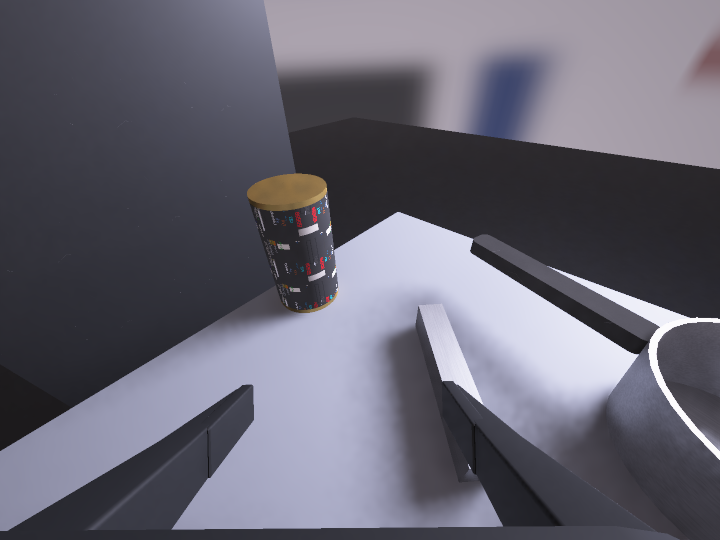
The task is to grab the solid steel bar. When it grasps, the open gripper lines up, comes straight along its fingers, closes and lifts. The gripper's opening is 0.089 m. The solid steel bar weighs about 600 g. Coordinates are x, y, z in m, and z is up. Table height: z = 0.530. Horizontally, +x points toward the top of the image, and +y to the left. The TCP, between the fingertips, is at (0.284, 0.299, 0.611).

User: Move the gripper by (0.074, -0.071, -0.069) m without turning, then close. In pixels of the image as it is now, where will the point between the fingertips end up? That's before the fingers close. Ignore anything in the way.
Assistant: (439, 348)

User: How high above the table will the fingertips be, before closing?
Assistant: 0.013 m

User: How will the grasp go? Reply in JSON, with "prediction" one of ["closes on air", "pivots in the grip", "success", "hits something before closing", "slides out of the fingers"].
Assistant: {"prediction": "success"}
